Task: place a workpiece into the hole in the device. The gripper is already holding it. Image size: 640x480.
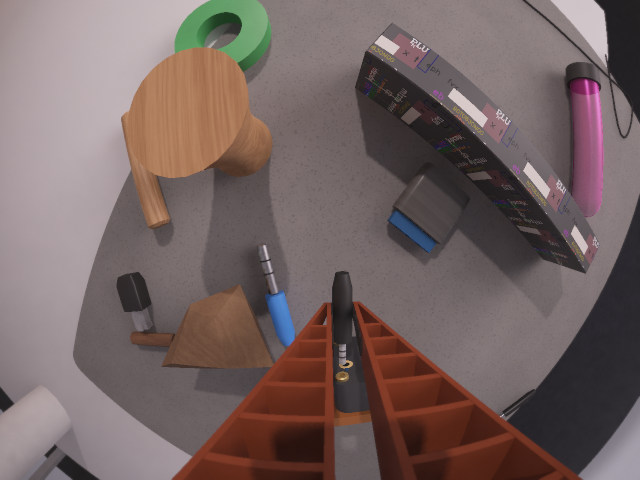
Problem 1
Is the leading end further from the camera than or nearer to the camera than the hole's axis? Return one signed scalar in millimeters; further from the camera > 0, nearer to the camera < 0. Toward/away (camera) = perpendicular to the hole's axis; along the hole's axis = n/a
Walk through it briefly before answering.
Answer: Leading end at (342, 363), hole at (345, 364)
Gap along the axis ≈ 2.9 mm
Pushed straight in, it lands at (343, 368)
Its miss has a component of 3.5 px nearer to the camera
Scale that way ≈ 1.09 px/mm
Offset = 3.5 / 1.09 = 3.2 mm
Answer: -3.2

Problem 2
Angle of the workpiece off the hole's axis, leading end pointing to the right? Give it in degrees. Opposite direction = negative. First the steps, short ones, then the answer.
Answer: Leading end at (342, 363)
30 mm back along its center line: (342, 309)
If it were straight, that would be at (334, 309)
The difference has a component of 7.5 px to the right
At about 2.2 px/mm, that's 7.5 / 2.2 = 3.4 mm
Its tail end leans asin(3.4 / 30) = 7° that way, so its leading end points to the left
Answer: -7

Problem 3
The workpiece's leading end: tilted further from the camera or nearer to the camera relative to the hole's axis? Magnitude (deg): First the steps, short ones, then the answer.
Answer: If it were straight, the workpiece would be seen about 56° from end-on
It's seen about 56° from end-on
Its tail end leans 56 - 56 = 0°
Answer: 0 degrees
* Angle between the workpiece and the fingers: 90 degrees
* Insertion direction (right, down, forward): [0.14, 0.98, 0.15]
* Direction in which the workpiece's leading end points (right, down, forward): [0.03, 0.99, 0.15]
